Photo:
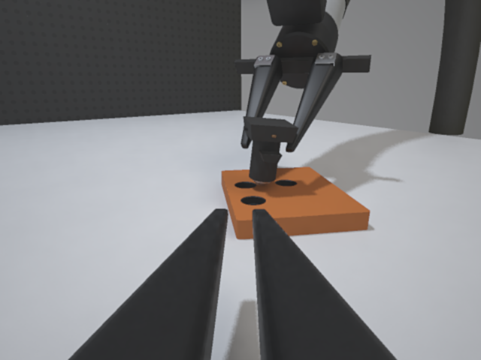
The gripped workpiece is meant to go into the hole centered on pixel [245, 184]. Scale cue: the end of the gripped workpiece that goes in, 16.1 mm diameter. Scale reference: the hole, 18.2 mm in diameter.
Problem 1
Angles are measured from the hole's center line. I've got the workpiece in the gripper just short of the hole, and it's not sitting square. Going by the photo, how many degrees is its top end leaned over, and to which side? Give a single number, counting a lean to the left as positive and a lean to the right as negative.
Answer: -6°

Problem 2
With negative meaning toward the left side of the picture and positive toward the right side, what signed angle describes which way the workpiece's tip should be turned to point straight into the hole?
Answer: +6°

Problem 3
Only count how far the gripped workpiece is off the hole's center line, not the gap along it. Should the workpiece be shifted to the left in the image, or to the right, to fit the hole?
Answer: It should be shifted to the left.

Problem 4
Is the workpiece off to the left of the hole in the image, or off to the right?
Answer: It's off to the right.
